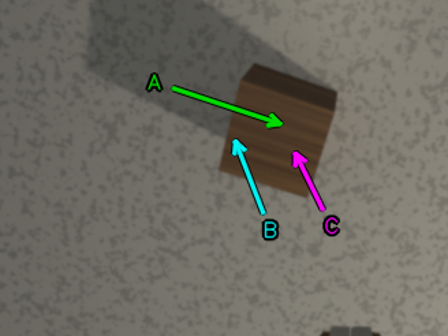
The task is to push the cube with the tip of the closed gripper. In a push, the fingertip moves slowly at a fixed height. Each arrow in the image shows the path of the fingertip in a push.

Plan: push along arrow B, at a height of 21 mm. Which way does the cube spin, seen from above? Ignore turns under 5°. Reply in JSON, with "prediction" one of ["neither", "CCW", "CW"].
{"prediction": "CW"}
